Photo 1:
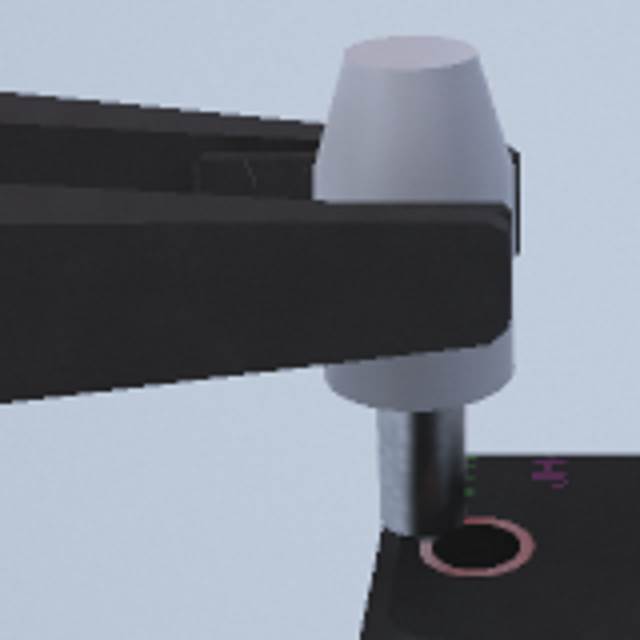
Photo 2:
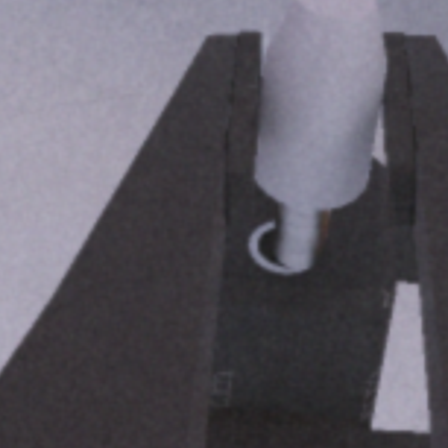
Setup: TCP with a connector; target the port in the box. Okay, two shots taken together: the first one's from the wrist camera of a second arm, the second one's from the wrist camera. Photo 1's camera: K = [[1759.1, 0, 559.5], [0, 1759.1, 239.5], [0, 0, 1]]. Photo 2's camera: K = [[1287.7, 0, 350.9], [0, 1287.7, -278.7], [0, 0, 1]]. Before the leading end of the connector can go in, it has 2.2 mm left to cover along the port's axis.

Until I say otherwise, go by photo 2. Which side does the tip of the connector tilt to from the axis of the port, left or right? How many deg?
0°
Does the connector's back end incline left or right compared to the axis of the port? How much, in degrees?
0°
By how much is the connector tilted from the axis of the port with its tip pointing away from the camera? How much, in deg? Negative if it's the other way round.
0
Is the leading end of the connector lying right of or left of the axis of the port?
right
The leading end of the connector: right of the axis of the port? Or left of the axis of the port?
right
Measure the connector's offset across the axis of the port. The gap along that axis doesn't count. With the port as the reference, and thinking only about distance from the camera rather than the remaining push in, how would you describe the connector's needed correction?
Further from the camera
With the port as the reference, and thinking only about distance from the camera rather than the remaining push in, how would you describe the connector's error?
Closer to the camera than the target
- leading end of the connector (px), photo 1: [424, 526]
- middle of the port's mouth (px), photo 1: [476, 546]
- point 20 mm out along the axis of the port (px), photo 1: [471, 259]
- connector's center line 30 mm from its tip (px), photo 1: [411, 69]
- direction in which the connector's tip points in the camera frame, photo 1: [0.00, 0.93, 0.36]
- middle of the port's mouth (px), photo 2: [284, 247]
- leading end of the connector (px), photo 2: [297, 254]
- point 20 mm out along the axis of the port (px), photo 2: [307, 89]
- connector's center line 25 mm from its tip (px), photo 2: [327, 49]
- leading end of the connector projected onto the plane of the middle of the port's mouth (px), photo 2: [294, 271]
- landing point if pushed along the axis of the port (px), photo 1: [425, 556]
